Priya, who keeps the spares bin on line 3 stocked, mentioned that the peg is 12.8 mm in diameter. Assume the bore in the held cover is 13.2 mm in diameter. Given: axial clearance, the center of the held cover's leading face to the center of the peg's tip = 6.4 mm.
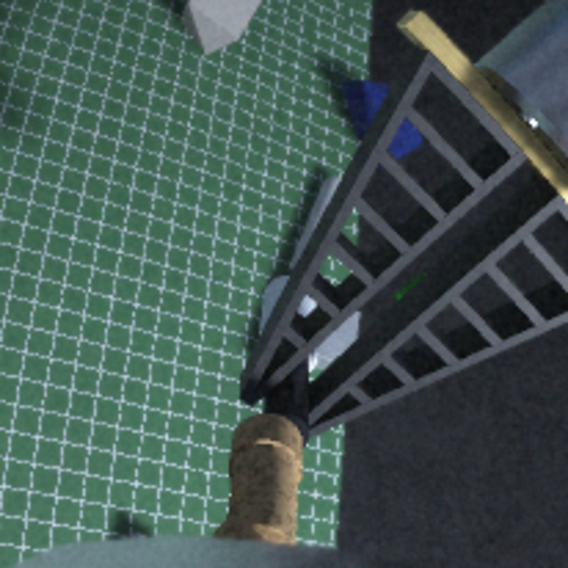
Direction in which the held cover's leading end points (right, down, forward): [0.00, -0.60, 0.80]
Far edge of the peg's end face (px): (283, 453)

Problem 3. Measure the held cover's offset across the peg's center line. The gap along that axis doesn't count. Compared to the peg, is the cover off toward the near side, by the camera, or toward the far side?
Toward the near side, 2.6 mm.
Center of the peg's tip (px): (284, 438)
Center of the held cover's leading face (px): (267, 442)
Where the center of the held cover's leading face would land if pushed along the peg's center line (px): (268, 429)
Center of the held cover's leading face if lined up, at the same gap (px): (284, 452)
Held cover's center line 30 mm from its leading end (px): (261, 515)
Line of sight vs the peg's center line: 32°

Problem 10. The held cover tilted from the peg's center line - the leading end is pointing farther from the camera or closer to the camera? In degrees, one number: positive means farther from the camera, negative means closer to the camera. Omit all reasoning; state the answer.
0
